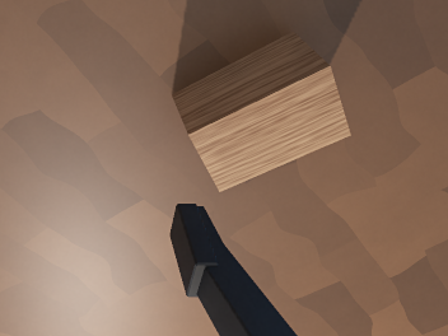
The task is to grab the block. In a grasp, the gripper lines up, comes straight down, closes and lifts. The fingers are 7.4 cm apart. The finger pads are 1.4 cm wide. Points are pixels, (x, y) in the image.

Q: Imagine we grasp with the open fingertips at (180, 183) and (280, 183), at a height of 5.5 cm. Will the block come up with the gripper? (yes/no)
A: no
